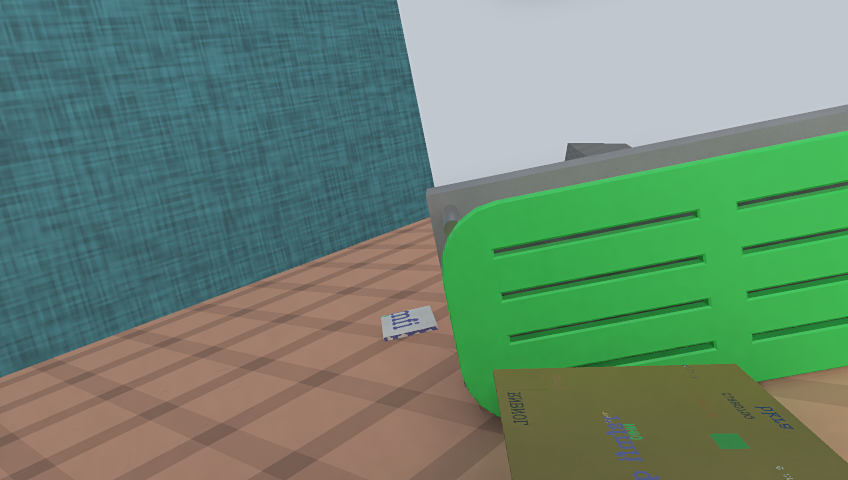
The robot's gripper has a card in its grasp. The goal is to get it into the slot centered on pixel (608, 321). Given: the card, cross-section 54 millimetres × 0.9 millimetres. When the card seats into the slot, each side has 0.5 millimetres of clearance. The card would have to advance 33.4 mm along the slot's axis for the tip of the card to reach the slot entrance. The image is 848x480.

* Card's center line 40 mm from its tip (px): (673, 462)
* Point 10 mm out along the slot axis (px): (618, 333)
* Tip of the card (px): (613, 368)
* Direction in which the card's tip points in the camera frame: [0.03, -0.20, 0.98]
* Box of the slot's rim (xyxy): [511, 300, 708, 342]
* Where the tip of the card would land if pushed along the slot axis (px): (581, 320)
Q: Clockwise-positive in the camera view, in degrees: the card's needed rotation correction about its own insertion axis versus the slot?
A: -9°
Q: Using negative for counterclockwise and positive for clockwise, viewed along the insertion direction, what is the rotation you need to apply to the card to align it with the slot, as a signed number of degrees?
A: -9°
